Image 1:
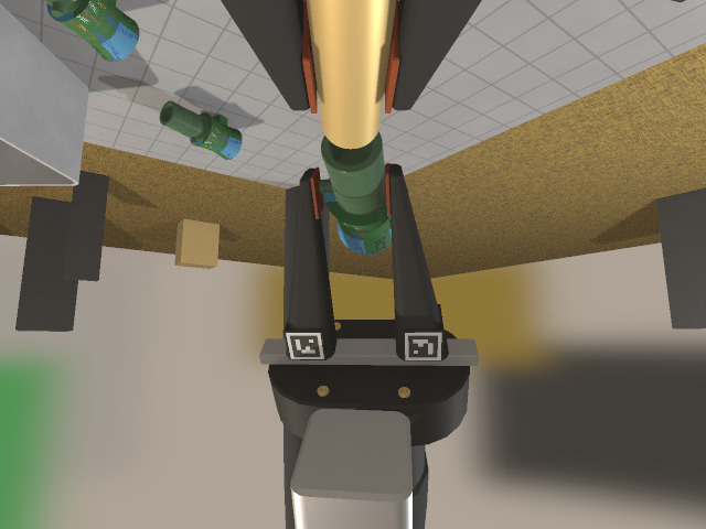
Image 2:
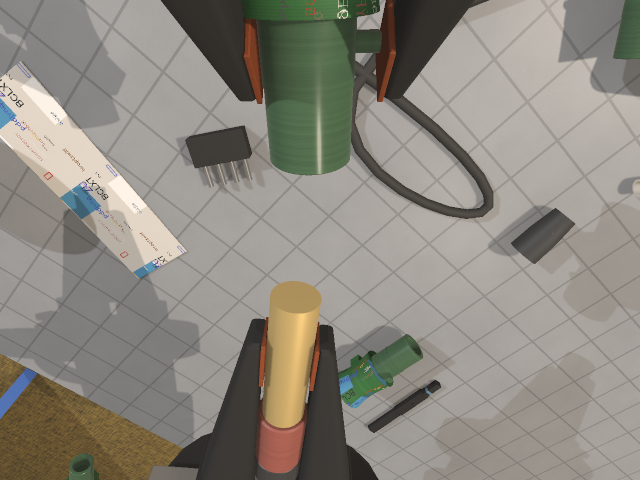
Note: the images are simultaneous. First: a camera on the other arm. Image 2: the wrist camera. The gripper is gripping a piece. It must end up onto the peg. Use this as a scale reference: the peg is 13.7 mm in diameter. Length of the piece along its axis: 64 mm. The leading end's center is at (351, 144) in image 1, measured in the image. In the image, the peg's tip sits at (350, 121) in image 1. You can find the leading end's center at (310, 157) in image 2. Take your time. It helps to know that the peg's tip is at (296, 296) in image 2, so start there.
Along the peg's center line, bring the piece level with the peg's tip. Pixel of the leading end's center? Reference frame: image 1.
(351, 76)
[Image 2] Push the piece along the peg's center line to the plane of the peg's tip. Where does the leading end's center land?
(297, 270)
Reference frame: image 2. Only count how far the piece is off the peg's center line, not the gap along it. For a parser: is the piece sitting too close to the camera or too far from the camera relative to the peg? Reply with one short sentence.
It is too far from the camera.
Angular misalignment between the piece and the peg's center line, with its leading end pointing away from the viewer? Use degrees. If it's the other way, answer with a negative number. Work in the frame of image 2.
6
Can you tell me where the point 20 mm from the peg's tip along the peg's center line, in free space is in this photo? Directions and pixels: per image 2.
(303, 230)
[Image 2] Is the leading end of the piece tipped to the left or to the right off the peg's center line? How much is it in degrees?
7° right
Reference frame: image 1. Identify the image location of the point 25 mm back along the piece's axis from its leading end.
(359, 183)
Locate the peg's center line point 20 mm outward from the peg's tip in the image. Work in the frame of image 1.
(350, 160)
